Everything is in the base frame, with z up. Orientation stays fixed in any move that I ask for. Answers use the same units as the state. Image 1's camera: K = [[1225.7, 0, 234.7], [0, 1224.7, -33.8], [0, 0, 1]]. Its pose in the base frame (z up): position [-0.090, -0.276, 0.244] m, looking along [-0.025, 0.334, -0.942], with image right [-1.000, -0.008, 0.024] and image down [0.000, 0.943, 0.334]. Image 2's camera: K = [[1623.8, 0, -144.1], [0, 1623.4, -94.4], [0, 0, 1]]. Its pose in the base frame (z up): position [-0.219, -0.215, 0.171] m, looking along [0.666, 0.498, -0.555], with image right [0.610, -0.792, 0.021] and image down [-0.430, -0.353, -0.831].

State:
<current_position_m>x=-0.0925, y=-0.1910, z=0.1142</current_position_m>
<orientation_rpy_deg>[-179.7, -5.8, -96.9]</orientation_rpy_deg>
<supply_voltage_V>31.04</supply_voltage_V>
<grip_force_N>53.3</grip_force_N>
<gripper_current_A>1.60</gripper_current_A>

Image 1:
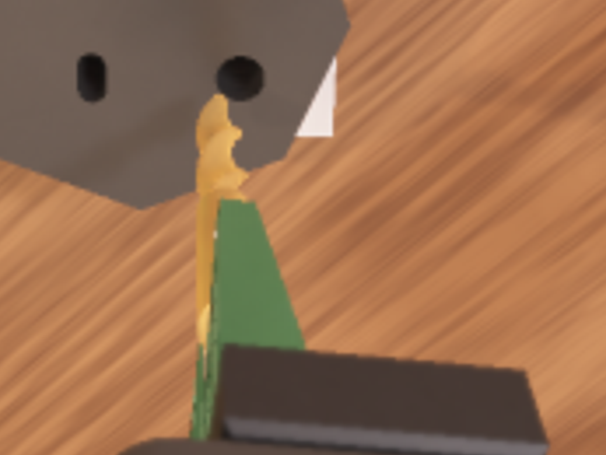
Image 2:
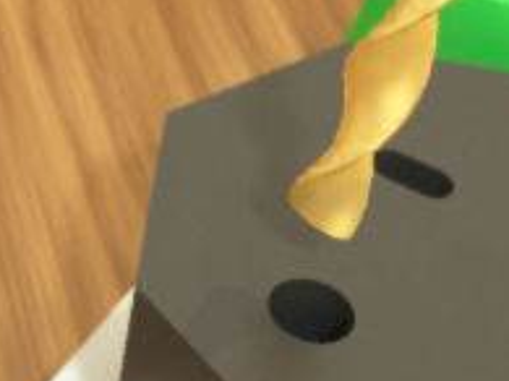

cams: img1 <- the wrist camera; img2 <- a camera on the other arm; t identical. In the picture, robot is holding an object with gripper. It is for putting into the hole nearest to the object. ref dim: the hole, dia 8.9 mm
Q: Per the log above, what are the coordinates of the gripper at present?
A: x=-0.0925, y=-0.1910, z=0.1142
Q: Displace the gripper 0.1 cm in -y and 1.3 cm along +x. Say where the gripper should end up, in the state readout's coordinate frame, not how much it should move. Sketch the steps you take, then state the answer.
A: Now at x=-0.0925, y=-0.1910, z=0.1142
Move by x=0.0130, y=-0.0010, z=0.0000
x: -0.0925 + 0.0130 = -0.0795
y: -0.1910 - 0.0010 = -0.1920
z: 0.1142 + 0.0000 = 0.1142
=> x=-0.0795, y=-0.1920, z=0.1142
